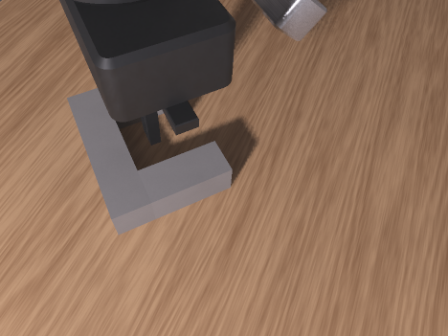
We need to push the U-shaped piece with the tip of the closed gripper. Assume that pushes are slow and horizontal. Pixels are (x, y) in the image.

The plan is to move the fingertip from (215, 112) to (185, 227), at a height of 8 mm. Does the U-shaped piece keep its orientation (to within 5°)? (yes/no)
no
